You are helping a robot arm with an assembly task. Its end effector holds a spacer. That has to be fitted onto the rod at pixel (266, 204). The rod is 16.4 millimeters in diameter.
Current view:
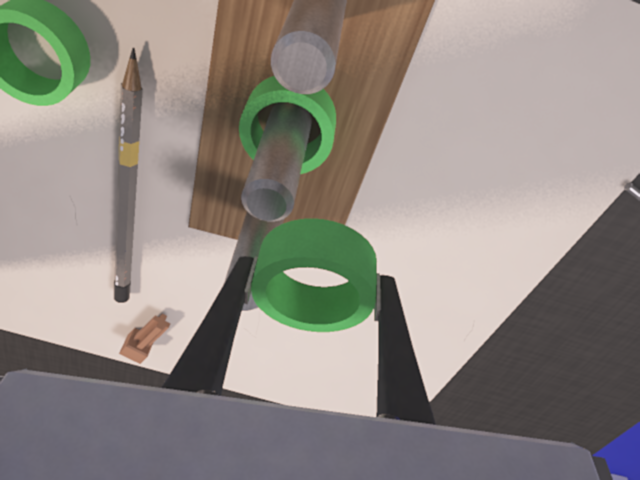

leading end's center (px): (318, 259)
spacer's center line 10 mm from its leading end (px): (314, 285)
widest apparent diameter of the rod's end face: 40 px
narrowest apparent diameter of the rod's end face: 31 px
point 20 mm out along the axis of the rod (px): (254, 248)
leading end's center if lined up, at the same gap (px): (259, 229)
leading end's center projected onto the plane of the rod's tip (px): (321, 233)
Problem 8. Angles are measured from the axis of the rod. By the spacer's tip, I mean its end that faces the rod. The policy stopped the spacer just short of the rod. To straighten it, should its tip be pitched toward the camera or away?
Its tip should be pitched away from the camera.
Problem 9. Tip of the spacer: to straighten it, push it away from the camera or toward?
Away
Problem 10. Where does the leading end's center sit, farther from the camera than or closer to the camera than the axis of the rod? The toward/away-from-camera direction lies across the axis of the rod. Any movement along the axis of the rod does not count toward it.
farther
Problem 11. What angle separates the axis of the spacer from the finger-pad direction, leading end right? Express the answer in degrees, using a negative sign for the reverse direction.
0
